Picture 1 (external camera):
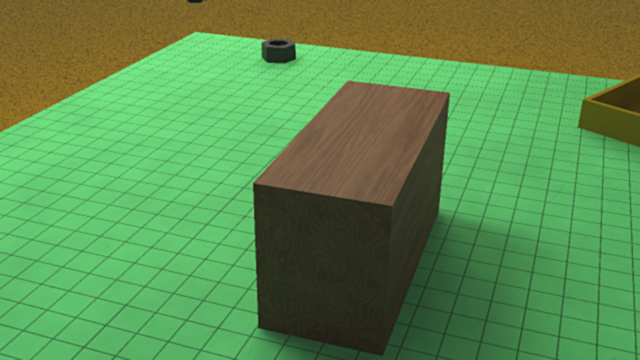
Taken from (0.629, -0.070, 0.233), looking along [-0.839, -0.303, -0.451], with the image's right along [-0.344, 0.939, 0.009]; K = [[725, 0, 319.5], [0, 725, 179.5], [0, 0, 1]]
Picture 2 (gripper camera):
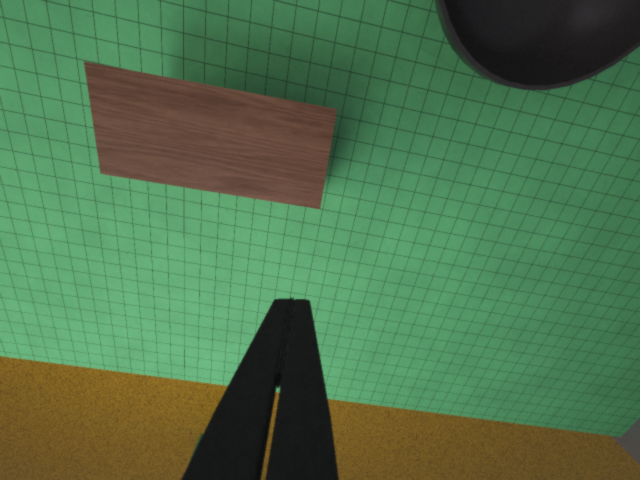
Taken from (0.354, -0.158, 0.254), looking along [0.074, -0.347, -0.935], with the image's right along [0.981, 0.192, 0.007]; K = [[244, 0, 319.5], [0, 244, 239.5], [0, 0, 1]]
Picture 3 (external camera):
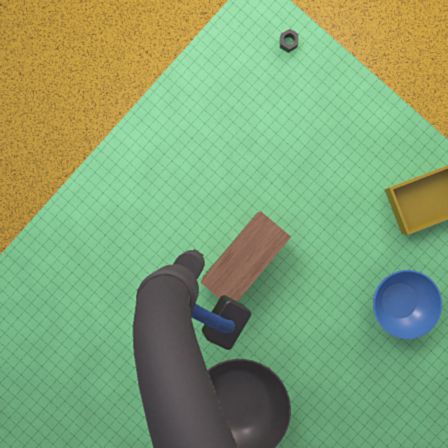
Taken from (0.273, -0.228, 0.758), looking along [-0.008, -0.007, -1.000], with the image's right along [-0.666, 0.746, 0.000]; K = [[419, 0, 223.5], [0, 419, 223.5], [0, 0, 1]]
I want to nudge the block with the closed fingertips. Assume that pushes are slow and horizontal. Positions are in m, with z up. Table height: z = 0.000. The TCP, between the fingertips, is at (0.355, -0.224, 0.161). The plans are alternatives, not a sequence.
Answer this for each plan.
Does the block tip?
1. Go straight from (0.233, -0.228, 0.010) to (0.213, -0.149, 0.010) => No
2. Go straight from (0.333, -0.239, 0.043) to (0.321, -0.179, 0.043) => No
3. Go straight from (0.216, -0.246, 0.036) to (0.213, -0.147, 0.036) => No
